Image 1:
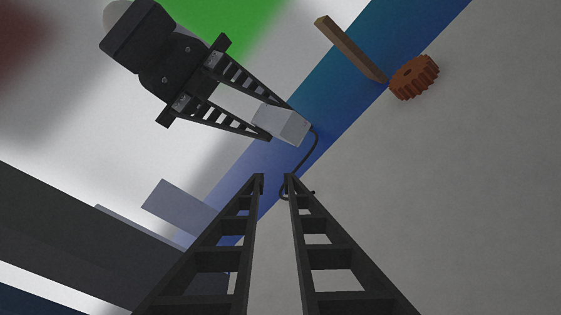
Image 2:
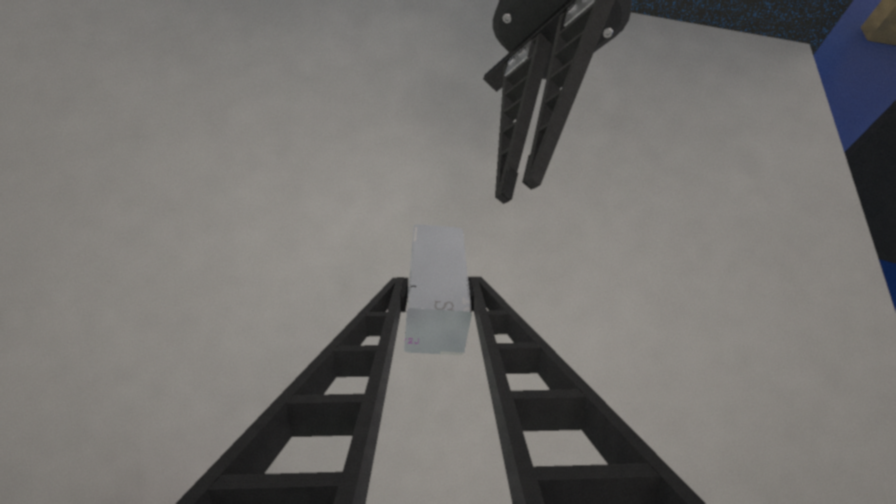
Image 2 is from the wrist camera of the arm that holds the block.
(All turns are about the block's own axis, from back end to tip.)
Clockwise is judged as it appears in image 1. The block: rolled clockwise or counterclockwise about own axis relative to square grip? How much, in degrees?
Counterclockwise, 6 degrees
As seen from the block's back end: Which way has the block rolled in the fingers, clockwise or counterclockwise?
Clockwise
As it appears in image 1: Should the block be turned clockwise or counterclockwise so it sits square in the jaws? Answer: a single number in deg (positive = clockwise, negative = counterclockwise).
6
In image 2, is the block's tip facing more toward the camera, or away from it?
Away
